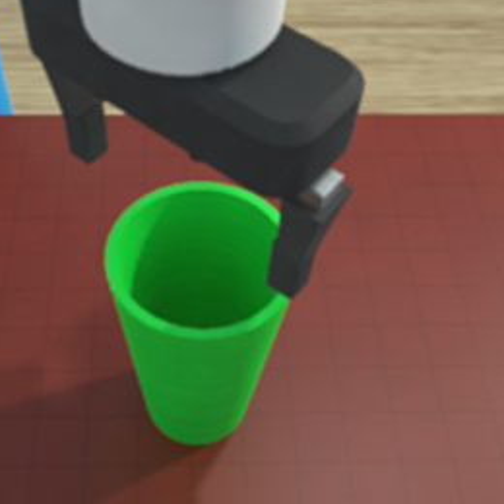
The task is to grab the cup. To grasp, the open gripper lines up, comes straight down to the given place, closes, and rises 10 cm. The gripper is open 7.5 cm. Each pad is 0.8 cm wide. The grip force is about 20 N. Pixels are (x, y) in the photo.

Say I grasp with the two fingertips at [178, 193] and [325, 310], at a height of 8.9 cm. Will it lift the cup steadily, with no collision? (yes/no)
no
